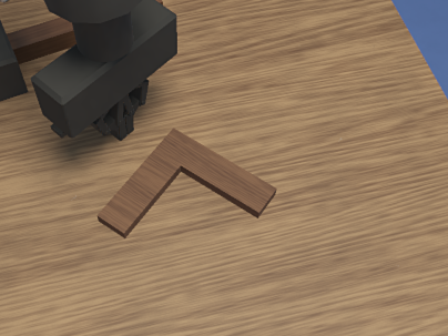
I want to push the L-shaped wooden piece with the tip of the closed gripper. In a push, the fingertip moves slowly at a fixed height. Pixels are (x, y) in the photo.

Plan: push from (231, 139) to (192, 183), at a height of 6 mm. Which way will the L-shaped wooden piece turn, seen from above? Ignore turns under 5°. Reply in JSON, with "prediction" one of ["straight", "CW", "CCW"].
{"prediction": "CW"}
